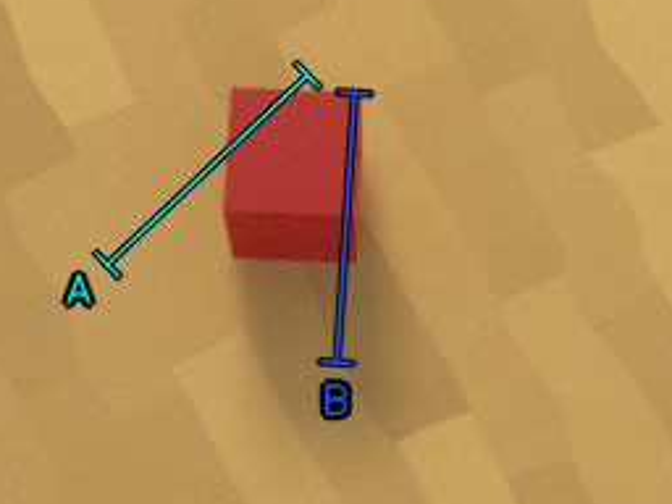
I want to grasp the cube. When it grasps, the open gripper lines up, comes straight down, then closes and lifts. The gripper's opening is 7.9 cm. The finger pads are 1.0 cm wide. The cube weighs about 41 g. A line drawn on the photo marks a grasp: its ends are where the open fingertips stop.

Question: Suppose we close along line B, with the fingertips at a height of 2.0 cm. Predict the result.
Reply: It's held firmly, and lifts cleanly.
